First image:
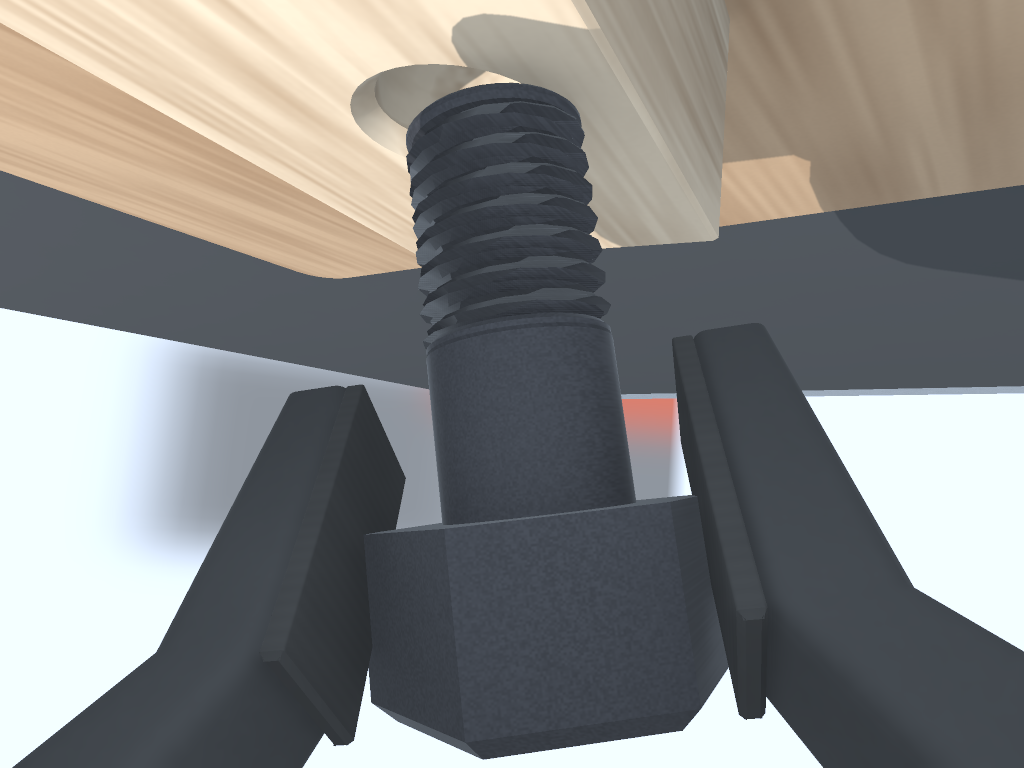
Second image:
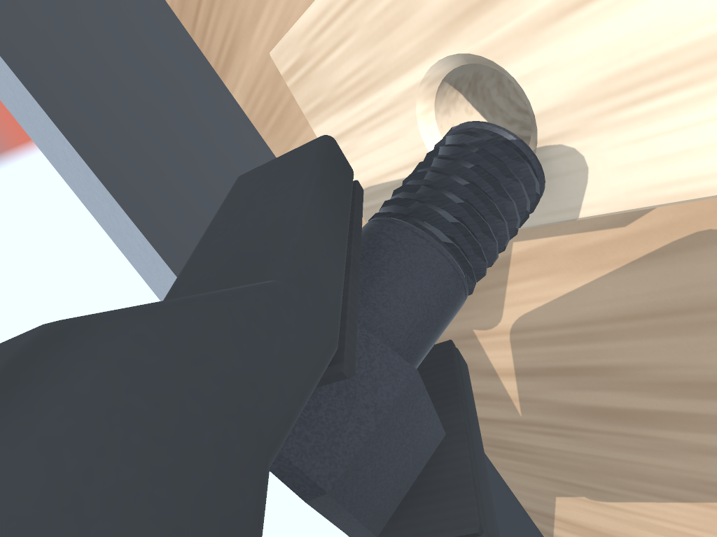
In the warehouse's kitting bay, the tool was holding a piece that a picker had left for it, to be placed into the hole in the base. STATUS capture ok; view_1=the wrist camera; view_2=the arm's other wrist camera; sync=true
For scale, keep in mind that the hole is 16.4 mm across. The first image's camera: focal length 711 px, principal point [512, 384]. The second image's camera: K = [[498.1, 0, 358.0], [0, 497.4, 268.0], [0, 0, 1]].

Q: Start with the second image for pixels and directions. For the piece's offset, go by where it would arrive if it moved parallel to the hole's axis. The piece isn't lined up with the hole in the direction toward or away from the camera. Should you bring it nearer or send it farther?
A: Farther
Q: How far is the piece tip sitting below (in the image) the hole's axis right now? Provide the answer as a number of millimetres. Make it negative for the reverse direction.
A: 6.3
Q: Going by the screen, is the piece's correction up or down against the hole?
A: The correction is up on the screen.
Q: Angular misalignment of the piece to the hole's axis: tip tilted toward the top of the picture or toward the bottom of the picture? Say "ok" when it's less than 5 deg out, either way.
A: Up
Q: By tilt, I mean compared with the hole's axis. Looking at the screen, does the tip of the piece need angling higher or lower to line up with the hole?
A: Lower
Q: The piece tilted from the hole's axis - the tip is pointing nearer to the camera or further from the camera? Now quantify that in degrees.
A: Nearer, 6 deg
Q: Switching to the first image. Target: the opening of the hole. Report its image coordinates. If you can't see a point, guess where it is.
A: [458, 125]
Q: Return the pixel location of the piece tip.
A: [493, 131]
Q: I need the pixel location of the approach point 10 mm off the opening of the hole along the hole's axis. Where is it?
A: [448, 226]
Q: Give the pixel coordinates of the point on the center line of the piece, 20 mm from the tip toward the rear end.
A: [520, 353]
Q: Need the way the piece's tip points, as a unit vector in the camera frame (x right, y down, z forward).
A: [-0.12, -0.98, 0.16]
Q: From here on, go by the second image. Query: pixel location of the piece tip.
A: [493, 166]
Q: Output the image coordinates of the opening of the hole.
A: [471, 127]
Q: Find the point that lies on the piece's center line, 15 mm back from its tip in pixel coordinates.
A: [432, 241]
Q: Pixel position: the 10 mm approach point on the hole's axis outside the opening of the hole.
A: [427, 158]
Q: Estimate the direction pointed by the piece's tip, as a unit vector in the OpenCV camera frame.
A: [0.61, -0.70, 0.36]
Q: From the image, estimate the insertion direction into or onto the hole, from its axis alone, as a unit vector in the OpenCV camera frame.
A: [0.69, -0.55, 0.47]
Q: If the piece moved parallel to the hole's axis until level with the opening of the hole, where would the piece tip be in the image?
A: [505, 157]
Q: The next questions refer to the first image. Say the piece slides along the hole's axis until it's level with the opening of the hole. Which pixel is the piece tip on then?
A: [496, 99]
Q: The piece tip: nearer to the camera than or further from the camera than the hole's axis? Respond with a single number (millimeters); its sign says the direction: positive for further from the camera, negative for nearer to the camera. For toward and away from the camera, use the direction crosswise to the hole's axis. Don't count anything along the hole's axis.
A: -5.7
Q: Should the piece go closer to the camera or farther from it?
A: Farther
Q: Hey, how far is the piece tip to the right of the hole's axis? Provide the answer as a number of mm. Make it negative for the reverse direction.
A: 3.2
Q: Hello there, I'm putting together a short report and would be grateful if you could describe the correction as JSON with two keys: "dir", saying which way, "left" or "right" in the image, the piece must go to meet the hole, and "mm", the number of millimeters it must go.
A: {"dir": "left", "mm": 3.2}
